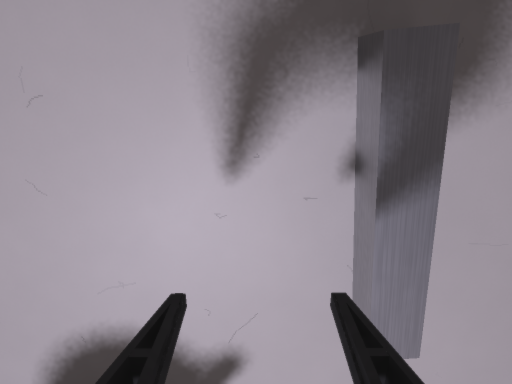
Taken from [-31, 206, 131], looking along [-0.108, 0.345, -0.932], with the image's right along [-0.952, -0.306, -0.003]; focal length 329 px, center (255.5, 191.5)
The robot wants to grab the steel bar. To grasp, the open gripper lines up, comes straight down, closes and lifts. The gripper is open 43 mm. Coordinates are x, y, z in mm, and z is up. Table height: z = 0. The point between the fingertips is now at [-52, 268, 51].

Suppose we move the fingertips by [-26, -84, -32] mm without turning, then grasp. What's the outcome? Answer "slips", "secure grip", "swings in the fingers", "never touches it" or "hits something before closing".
swings in the fingers

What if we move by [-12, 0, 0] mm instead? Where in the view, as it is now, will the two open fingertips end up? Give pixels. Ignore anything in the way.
[226, 310] and [368, 309]

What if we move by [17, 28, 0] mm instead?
[113, 354] and [246, 353]
